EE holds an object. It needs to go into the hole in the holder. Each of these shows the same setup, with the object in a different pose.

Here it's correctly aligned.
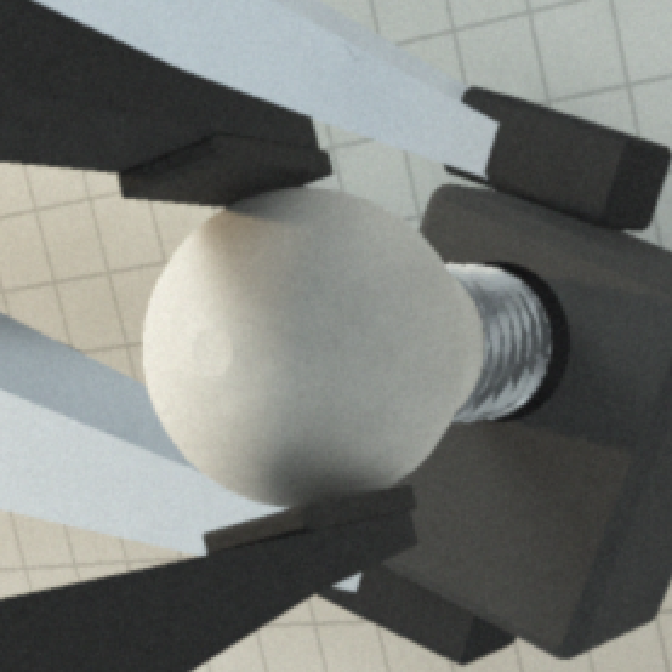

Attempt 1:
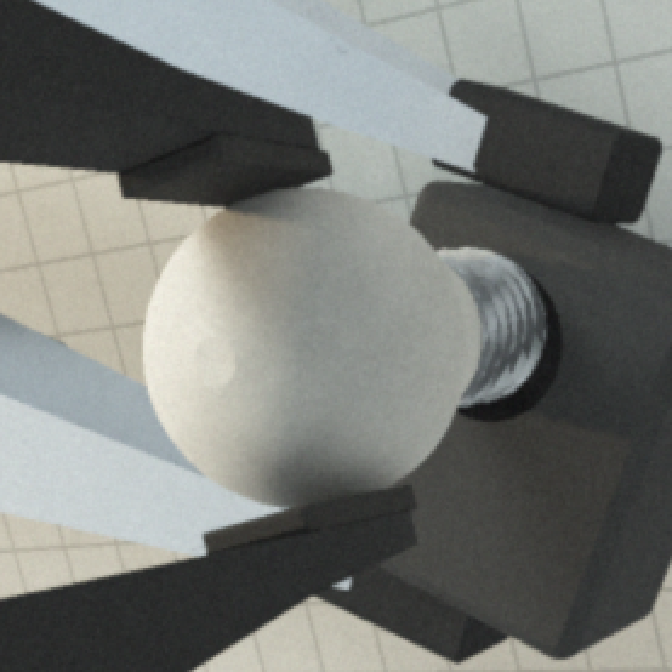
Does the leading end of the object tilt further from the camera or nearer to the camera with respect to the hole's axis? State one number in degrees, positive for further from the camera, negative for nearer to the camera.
0

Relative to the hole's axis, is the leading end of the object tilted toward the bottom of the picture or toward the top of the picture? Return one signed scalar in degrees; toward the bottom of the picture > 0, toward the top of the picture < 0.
-2
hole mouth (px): [488, 340]
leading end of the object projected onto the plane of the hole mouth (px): [482, 324]

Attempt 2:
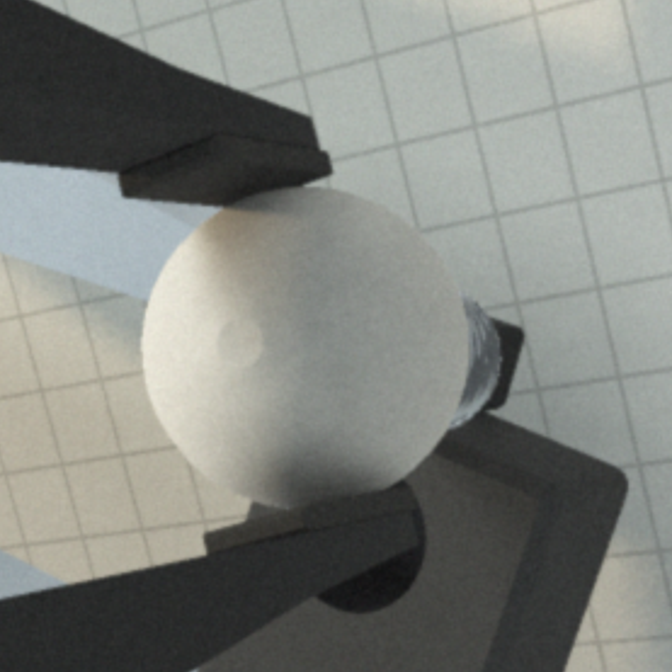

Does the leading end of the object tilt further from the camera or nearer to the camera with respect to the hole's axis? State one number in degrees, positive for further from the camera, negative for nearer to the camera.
7

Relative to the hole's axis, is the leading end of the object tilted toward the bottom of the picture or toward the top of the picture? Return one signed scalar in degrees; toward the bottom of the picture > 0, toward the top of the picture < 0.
1
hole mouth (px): [355, 534]
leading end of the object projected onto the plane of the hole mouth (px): [435, 357]

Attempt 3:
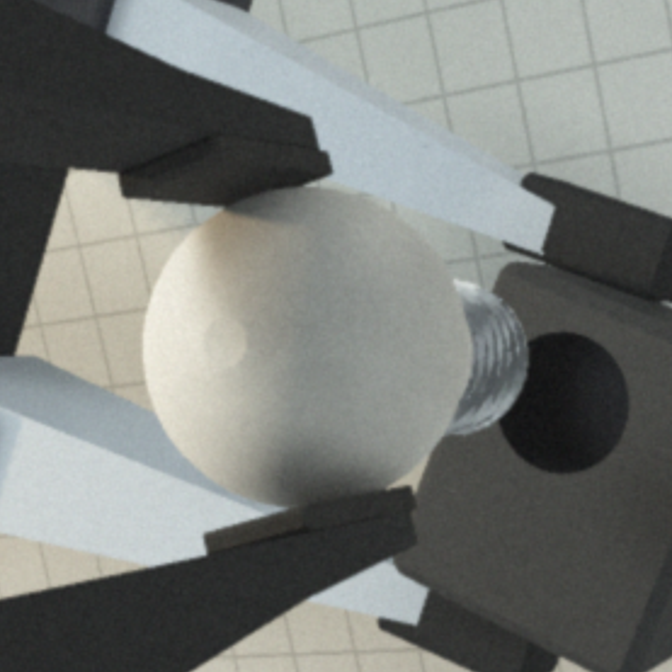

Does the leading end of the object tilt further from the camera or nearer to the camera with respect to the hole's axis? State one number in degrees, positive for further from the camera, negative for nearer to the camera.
1

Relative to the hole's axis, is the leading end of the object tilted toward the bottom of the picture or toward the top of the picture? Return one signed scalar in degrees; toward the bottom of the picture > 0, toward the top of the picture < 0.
2
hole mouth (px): [561, 402]
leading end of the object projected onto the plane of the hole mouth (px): [550, 356]

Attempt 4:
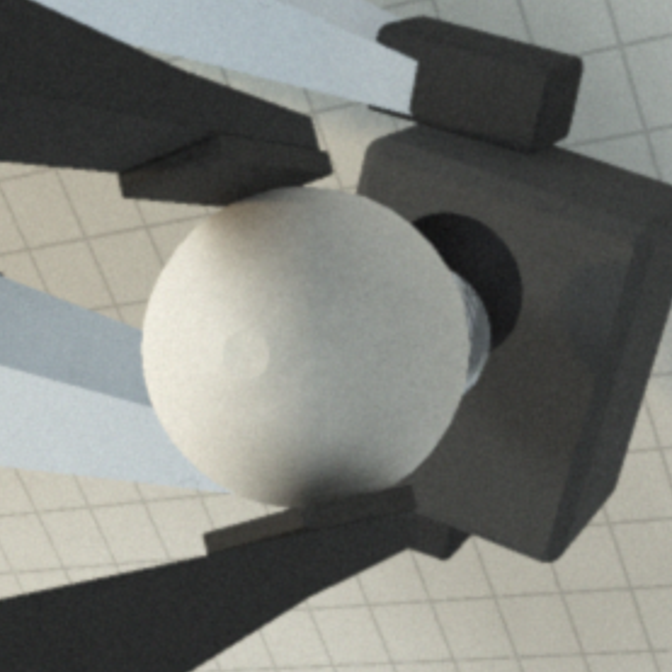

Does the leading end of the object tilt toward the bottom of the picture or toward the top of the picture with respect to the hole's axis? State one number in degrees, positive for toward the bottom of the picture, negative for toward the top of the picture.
13

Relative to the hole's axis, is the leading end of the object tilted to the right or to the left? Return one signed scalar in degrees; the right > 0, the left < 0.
-5
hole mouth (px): [450, 287]
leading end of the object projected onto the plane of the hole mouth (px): [459, 310]

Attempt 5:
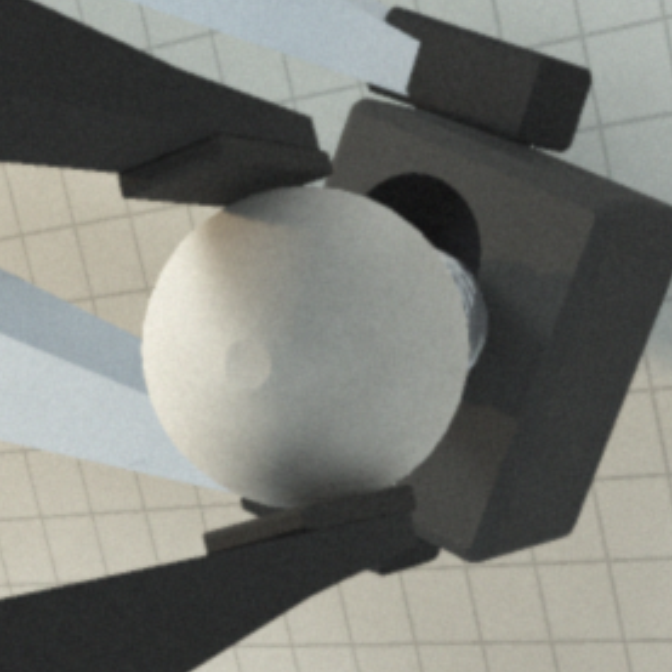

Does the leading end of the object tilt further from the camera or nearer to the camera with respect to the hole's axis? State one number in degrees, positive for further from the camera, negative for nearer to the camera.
13

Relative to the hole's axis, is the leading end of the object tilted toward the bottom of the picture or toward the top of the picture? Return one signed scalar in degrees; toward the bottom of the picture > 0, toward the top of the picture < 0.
-4
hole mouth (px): [410, 251]
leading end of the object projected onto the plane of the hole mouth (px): [432, 319]

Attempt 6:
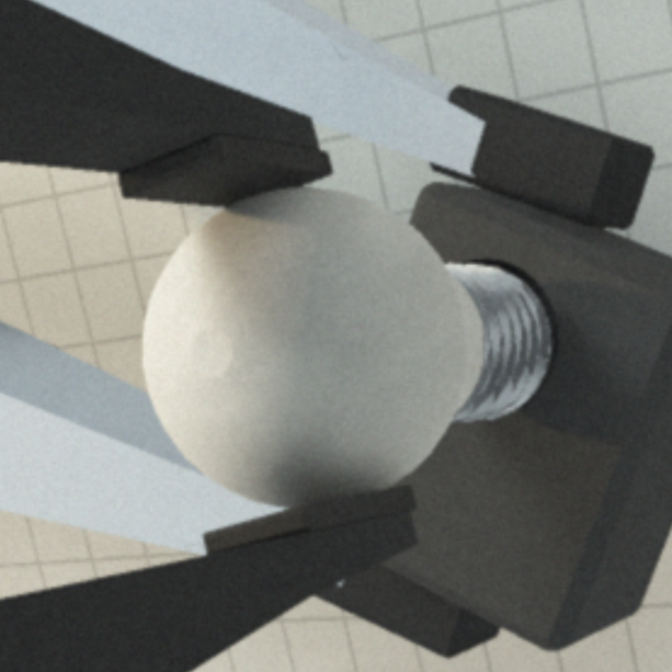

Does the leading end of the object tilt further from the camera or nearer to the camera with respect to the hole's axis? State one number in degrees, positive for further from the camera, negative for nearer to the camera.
-2

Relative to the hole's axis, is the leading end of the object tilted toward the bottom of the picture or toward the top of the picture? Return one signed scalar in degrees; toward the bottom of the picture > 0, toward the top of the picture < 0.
0
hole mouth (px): [485, 338]
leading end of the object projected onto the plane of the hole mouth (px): [502, 341]

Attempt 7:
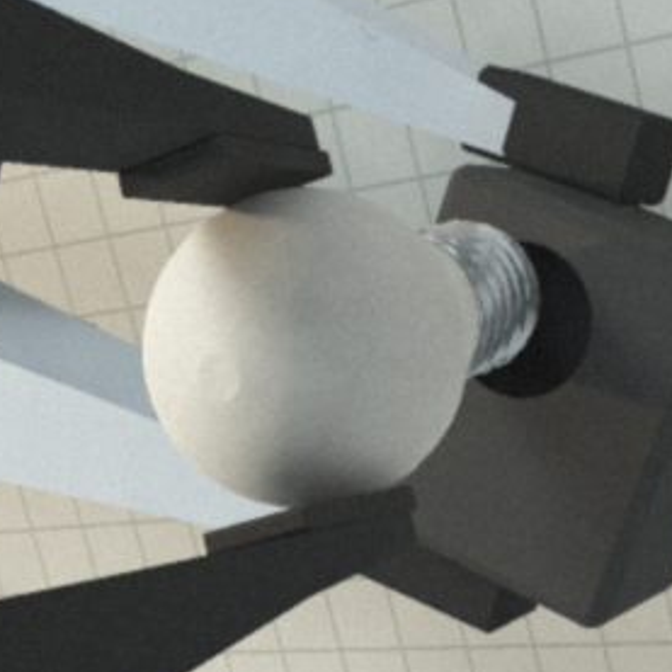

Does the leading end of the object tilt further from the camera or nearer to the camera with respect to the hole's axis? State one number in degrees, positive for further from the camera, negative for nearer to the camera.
1

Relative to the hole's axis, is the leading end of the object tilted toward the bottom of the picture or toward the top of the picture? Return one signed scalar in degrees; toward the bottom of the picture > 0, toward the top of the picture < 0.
-6
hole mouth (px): [519, 319]
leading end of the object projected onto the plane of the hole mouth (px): [501, 292]
